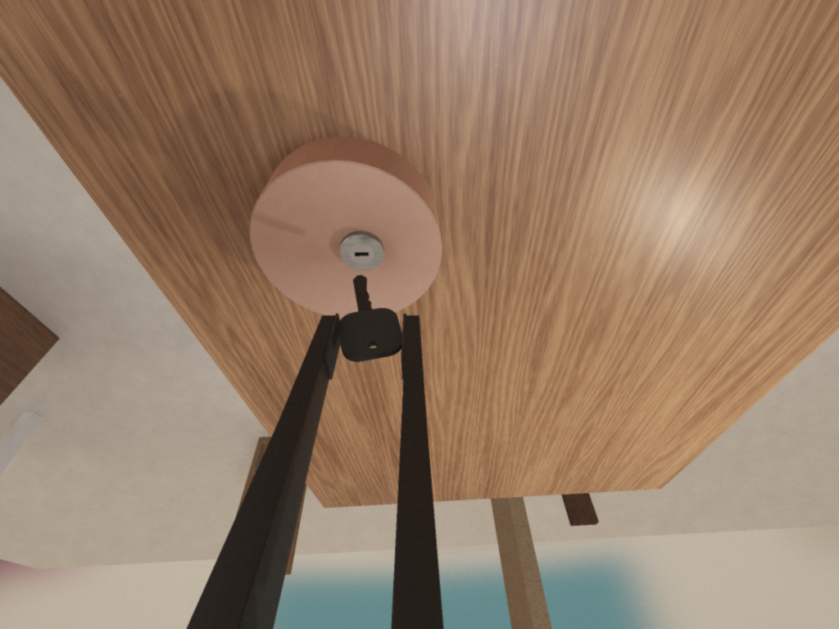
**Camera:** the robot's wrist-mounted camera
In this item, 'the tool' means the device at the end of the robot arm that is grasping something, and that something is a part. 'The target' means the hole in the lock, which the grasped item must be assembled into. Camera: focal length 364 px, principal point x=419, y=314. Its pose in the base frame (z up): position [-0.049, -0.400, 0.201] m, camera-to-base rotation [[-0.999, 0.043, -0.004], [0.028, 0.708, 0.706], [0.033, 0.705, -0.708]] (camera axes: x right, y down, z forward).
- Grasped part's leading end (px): x=359, y=276
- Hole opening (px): x=361, y=254
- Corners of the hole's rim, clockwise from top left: x=354, y=252, x=368, y=252, x=369, y=256, x=354, y=256
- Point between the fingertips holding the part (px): x=372, y=324
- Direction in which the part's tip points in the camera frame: [-0.23, -0.69, 0.68]
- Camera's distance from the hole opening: 20.5 cm
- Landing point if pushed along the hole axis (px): x=362, y=256
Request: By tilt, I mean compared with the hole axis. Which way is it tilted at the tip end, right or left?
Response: left
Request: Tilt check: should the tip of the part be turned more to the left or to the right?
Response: right
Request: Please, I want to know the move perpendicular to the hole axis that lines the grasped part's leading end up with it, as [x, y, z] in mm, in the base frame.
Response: [-0.1, -1.8, 0.0]
